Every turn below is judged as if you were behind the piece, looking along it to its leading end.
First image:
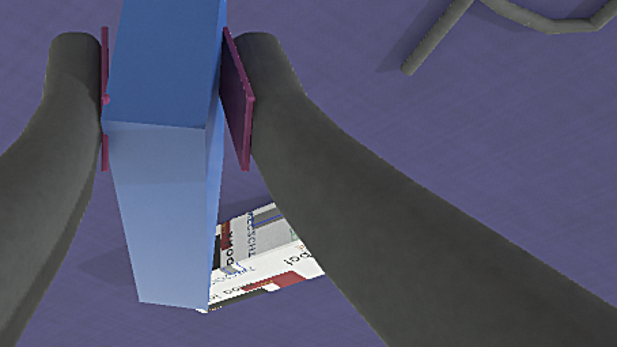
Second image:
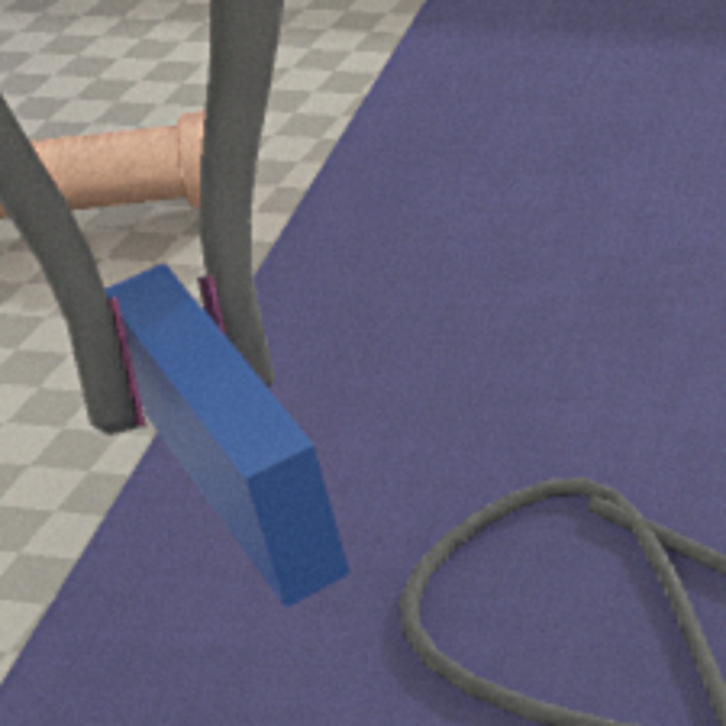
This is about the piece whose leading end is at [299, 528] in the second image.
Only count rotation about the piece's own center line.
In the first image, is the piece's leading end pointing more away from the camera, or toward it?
away
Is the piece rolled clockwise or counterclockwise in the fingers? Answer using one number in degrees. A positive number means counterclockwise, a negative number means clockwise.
-9.5
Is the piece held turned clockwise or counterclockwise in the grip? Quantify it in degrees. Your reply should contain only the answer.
clockwise, 9.5°
